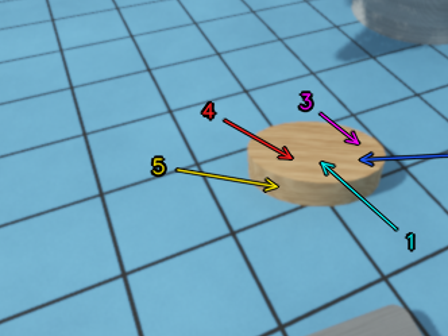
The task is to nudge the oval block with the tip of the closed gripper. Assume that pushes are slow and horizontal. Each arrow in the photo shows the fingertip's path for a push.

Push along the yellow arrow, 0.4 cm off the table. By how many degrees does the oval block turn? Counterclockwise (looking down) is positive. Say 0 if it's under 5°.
13

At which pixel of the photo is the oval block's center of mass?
(314, 162)

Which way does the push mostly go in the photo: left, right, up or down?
right

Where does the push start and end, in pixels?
From (177, 169) to (276, 186)
